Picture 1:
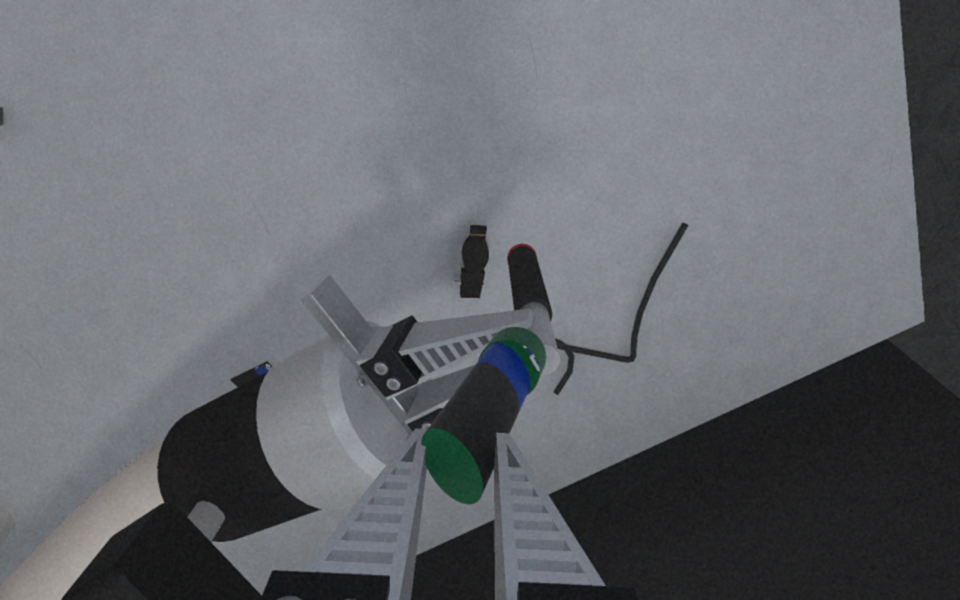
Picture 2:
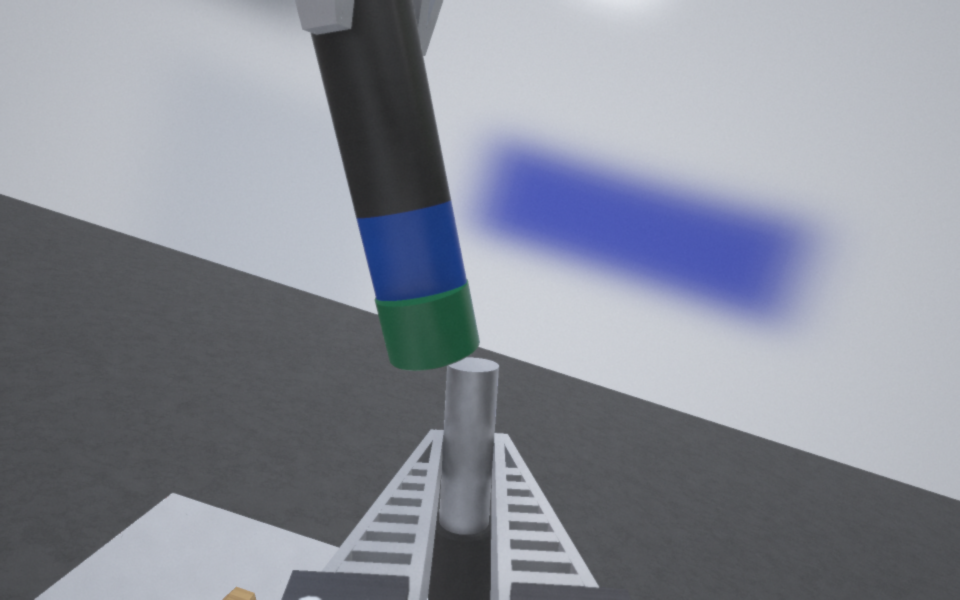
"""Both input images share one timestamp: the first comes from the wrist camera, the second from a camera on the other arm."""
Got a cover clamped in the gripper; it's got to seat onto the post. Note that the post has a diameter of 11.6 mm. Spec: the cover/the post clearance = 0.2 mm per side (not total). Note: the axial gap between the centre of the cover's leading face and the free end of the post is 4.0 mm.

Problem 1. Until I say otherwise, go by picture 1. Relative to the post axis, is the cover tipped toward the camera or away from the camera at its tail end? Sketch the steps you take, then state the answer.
Leading end at (516, 354)
50 mm back along its center line: (477, 423)
If it were straight, that would be at (527, 447)
The difference has a component of 26.7 px toward the camera
At about 3.39 px/mm, that's 26.7 / 3.39 = 7.9 mm
Its tail end leans asin(7.9 / 50) = 9° that way, so its leading end points away from the camera
Answer: toward
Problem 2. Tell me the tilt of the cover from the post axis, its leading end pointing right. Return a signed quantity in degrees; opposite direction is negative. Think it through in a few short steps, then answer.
Leading end at (516, 354)
50 mm back along its center line: (477, 423)
If it were straight, that would be at (527, 447)
The difference has a component of 45.7 px left
At about 4.01 px/mm, that's 45.7 / 4.01 = 11.4 mm
Its tail end leans asin(11.4 / 50) = 13° that way, so its leading end points right
Answer: 13
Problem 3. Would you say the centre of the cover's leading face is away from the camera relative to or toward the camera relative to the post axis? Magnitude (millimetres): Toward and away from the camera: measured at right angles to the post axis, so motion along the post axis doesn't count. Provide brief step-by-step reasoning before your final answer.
Picture 1: leading end at (516, 354), post at (542, 360)
Picture 2: leading end at (435, 350), post at (473, 364)
Let g be the gap along the axis, d the offset away from picture 1's camera, and s the offset to the right in picture 1
s ≈ -8.2 mm
In picture 1 it looks -3.3 mm out along the axis: 0.48 g + 0.88 d + 0.04 s = -3.3
In picture 2 it looks 2.4 mm out along the axis: 0.96 g - 0.1 d + 0.25 s = 2.4
Solving: g = 4.1 mm, d = -5.6 mm
Answer: toward, 5.6 mm
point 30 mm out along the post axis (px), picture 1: (552, 408)
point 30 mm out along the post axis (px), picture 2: (480, 229)
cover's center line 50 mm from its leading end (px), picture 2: (381, 107)
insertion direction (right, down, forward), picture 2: [-0.06, 0.99, 0.16]
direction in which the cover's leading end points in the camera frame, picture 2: [0.18, 0.94, 0.30]
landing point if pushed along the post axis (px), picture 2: (434, 369)
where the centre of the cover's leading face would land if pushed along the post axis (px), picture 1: (516, 349)
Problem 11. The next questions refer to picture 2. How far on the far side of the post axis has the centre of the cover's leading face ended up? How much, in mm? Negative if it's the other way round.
-5.2
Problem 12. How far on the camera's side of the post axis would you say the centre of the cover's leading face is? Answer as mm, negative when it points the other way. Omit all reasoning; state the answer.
5.2
